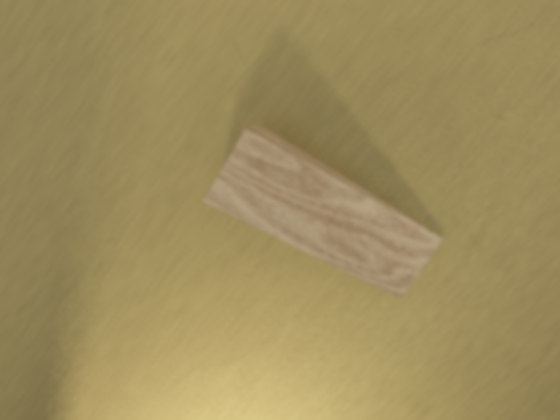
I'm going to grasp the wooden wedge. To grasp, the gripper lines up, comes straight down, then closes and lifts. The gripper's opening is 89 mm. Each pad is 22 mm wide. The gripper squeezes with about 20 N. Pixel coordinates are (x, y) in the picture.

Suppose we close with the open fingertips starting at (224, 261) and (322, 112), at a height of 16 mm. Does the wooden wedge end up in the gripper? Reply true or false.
true
